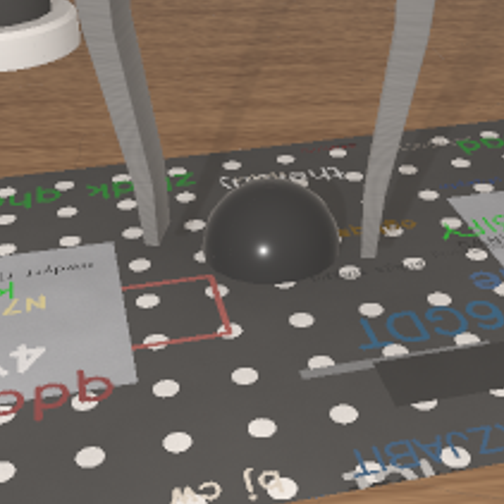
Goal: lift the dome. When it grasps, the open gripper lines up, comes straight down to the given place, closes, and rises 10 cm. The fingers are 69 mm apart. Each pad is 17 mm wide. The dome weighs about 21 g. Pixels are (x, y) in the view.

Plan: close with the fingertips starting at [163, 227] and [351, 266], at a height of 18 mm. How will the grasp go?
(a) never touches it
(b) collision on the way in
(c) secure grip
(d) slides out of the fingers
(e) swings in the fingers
a
